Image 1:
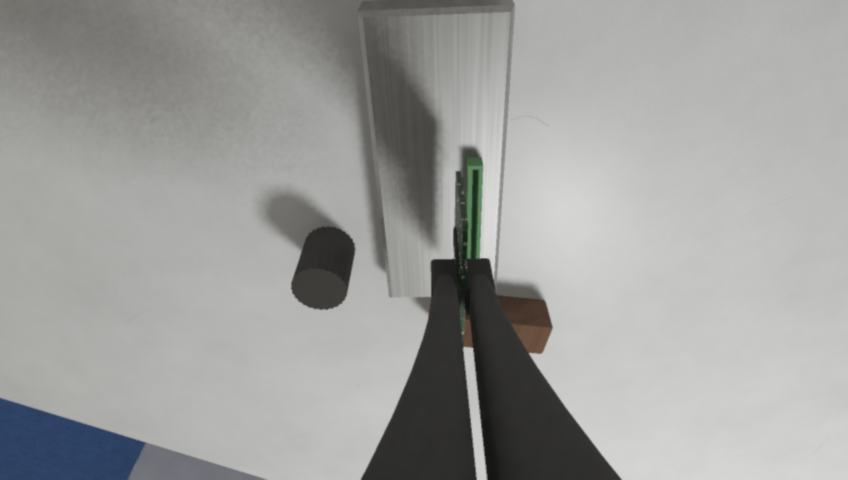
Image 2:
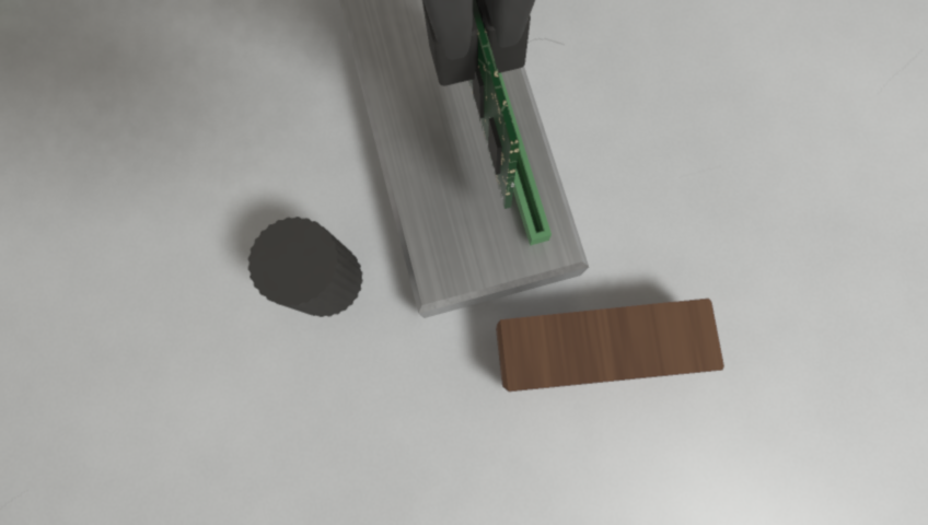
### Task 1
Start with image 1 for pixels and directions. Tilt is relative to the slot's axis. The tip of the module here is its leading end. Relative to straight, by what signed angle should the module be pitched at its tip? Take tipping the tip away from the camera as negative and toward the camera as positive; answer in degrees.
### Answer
+2.9°
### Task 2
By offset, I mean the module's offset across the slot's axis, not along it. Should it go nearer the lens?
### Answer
No
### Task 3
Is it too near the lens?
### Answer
Yes
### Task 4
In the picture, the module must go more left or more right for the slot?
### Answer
More right
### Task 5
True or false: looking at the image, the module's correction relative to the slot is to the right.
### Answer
True
